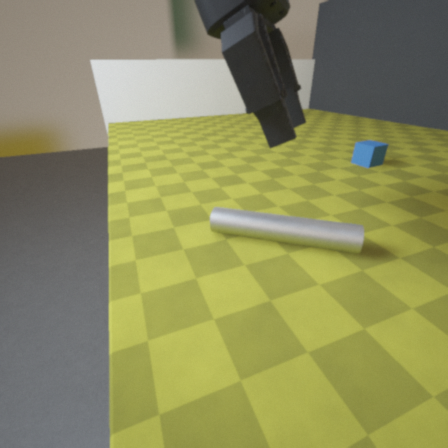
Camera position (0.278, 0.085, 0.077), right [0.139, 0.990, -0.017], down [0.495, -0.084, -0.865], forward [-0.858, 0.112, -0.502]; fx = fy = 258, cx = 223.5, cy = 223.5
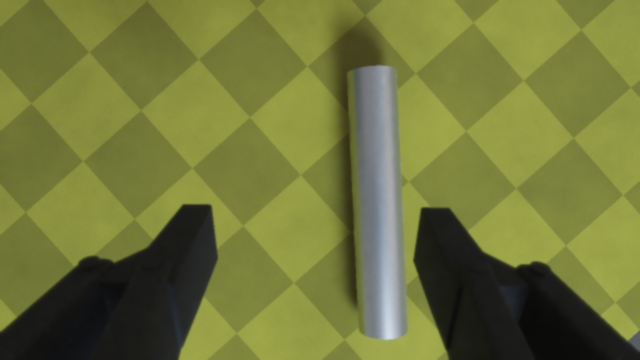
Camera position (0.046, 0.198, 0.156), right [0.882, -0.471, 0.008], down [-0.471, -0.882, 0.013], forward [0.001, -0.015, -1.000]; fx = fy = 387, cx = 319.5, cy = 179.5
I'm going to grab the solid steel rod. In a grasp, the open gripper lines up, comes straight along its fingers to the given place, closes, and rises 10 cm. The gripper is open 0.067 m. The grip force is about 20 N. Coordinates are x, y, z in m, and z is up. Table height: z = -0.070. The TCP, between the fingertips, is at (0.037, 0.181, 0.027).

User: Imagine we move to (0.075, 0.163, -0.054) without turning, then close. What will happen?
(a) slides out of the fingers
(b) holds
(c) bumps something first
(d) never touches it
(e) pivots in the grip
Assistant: b
